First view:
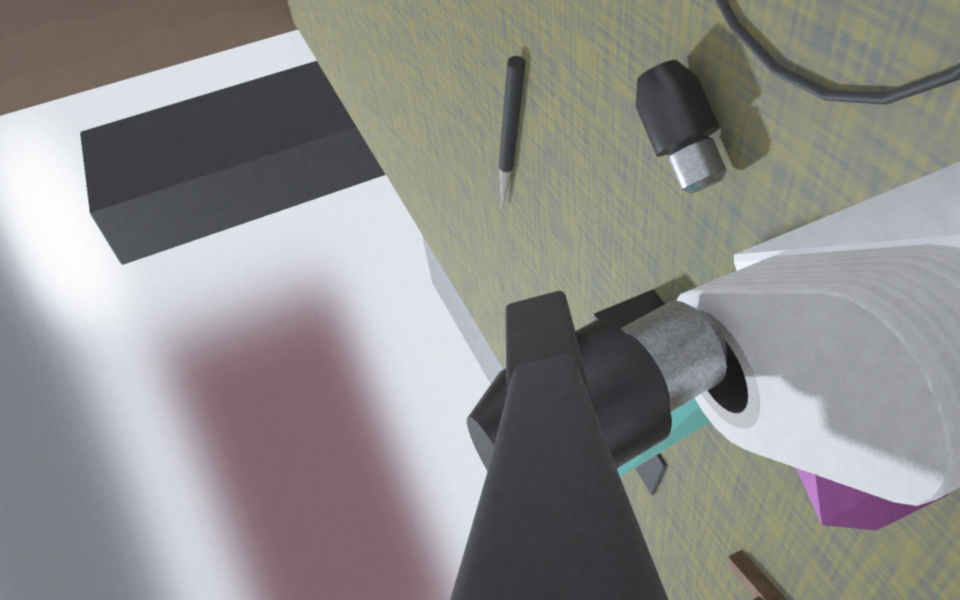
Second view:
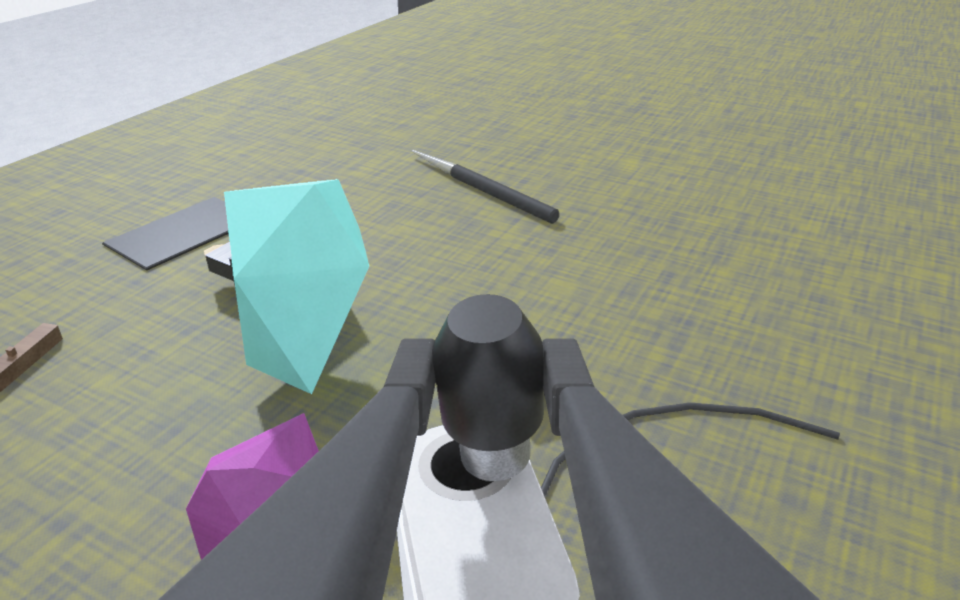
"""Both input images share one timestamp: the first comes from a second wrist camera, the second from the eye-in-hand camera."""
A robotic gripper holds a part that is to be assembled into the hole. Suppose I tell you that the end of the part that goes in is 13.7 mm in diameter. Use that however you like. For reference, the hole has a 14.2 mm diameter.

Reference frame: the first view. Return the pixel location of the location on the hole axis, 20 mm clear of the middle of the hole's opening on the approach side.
(600, 421)

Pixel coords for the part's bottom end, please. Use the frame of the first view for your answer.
(704, 336)

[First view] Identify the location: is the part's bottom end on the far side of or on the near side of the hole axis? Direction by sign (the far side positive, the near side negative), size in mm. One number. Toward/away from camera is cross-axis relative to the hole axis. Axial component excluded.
-2.8

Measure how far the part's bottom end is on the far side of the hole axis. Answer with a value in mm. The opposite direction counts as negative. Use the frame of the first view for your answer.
-2.8

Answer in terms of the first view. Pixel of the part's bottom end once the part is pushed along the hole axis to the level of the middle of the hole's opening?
(709, 333)

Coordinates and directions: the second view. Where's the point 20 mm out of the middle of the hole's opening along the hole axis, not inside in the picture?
(464, 385)

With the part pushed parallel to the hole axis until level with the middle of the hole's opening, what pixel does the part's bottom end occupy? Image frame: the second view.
(496, 463)

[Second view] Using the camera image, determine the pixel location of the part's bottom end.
(496, 459)

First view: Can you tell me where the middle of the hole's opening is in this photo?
(717, 369)

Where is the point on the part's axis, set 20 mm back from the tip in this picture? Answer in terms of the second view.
(490, 387)

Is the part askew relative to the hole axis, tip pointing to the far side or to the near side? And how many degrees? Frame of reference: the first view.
far side, 3°

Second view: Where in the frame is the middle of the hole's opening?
(466, 463)

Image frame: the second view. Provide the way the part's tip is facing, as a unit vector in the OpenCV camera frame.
[0.06, 0.78, 0.63]

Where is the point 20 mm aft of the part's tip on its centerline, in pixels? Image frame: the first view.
(592, 400)

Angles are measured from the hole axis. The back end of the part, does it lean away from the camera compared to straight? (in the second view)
No

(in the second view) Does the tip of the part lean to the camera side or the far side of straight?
It leans to the far side, by 5°.

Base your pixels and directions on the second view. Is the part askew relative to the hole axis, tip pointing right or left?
right

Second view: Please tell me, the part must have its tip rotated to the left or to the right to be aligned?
To the left.
